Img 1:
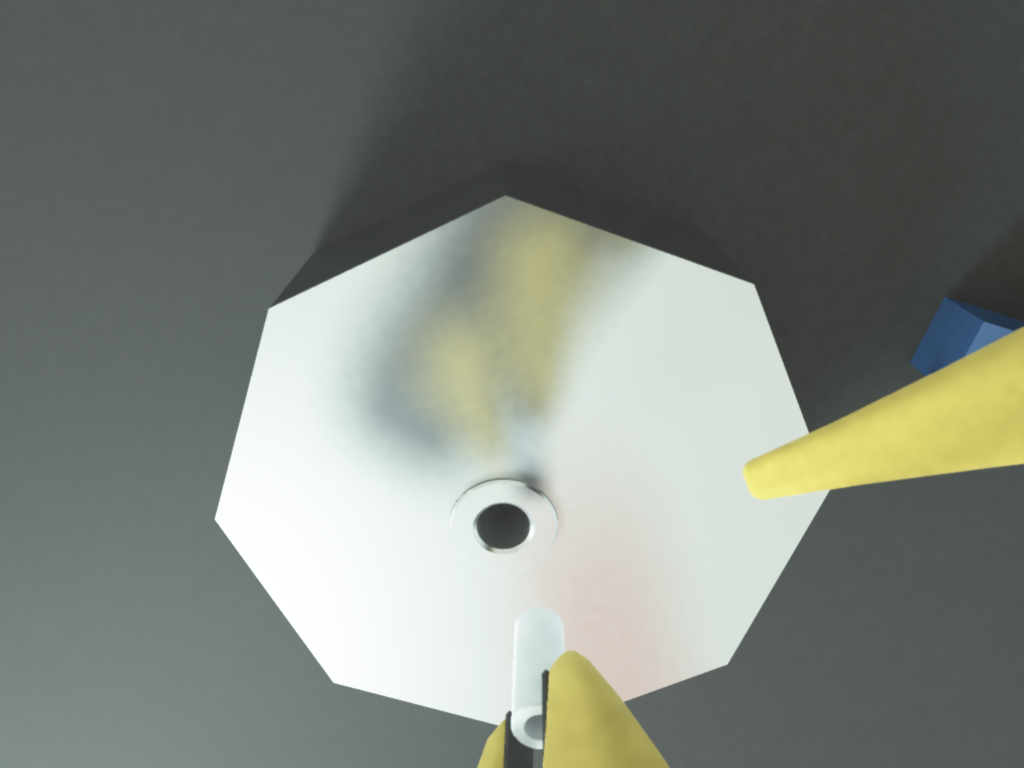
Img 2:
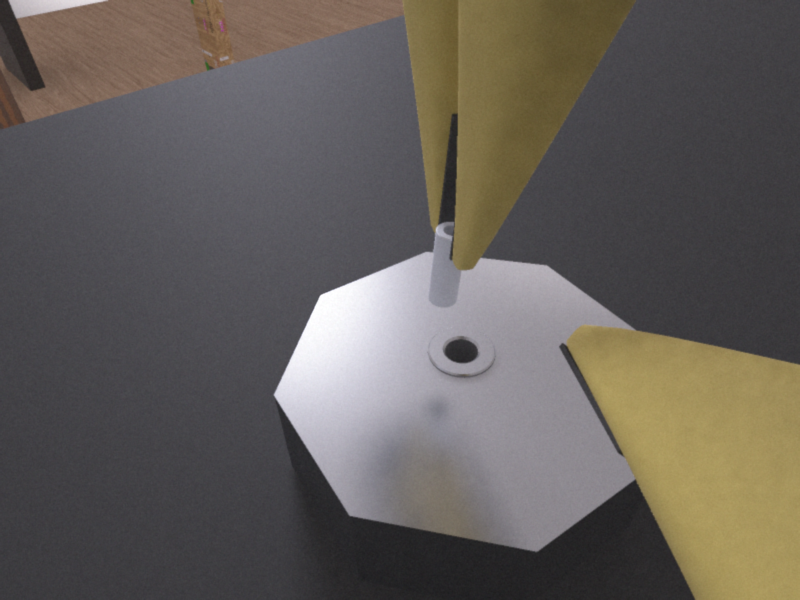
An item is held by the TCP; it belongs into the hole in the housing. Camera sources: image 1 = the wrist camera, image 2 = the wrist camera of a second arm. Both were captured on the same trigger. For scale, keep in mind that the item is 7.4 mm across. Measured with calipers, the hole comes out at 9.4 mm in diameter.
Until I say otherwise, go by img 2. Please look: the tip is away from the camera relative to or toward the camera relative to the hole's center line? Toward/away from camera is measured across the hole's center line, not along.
Toward
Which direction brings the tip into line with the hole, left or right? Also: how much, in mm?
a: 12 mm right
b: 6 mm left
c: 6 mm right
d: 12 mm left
c
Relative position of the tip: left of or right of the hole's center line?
Left
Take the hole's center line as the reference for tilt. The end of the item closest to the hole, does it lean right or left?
It leans left.
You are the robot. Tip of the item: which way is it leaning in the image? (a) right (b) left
b
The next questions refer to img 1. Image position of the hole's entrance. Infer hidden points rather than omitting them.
(503, 528)
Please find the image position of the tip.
(539, 627)
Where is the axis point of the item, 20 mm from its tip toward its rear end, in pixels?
(540, 722)
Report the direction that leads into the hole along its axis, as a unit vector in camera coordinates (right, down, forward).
[-0.01, -0.40, 0.92]
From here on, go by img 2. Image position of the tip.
(442, 297)
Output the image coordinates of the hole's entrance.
(461, 349)
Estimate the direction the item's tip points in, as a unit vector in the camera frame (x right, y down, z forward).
[-0.06, 0.74, 0.67]
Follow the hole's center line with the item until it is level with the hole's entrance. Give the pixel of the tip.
(439, 354)
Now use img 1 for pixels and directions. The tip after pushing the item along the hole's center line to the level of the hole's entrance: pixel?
(534, 546)
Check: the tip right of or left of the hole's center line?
Right
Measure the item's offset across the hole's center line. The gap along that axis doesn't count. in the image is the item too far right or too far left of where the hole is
too far right
